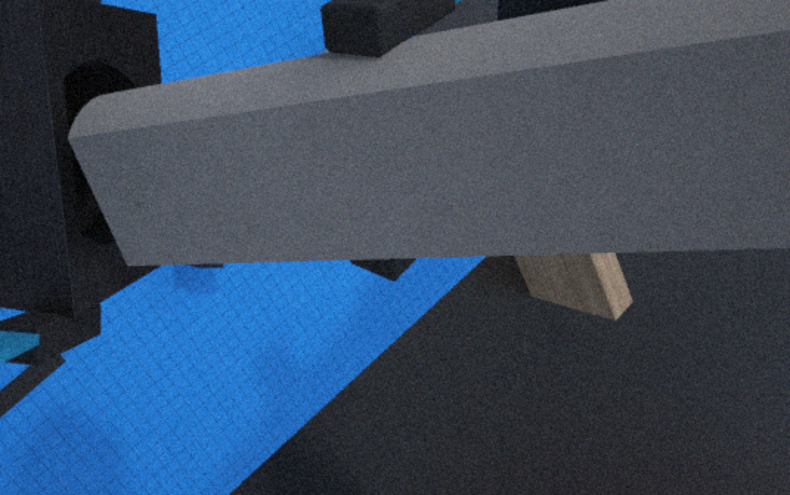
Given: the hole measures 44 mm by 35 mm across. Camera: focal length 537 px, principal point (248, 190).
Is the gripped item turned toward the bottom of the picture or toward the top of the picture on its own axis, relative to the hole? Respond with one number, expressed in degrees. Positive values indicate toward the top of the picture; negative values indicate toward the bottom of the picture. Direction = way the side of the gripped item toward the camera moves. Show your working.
Across its leading end, its midline runs from (91, 100) to (155, 248)
Matched to the hole, that would run from (109, 94) to (140, 261)
So it's rolled about 20° toward the bottom of the picture
Final answer: -20
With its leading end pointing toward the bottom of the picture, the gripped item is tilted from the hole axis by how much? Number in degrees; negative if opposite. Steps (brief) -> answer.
Leading end at (125, 179)
50 mm back along its center line: (324, 158)
If it were straight, that would be at (326, 184)
The difference has a component of 25.2 px toward the top of the picture
At about 4.84 px/mm, that's 25.2 / 4.84 = 5.2 mm
Its tail end leans asin(5.2 / 50) = 6° that way, so its leading end points toward the bottom of the picture
Final answer: 6
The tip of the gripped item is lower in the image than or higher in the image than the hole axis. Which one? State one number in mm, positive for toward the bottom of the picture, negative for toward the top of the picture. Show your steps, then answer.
Leading end at (125, 179), hole at (110, 152)
Gap along the axis ≈ 5.7 mm
Pushed straight in, it lands at (105, 179)
Its miss has a component of 26.6 px toward the bottom of the picture
Scale that way ≈ 4.03 px/mm
Offset = 26.6 / 4.03 = 6.6 mm
Final answer: 6.6
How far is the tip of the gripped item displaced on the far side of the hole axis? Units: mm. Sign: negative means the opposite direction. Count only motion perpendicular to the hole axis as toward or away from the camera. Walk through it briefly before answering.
Leading end at (125, 179), hole at (110, 152)
Gap along the axis ≈ 5.7 mm
Pushed straight in, it lands at (105, 179)
Its miss has a component of 4.4 px nearer to the camera
Scale that way ≈ 2.51 px/mm
Offset = 4.4 / 2.51 = 1.8 mm
Final answer: -1.8
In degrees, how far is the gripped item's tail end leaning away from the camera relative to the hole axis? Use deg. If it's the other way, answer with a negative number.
-1
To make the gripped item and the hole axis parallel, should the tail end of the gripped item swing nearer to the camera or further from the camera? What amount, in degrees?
further, 1 degree
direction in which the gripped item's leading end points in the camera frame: [-0.91, 0.08, 0.40]
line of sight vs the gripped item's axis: 54 degrees
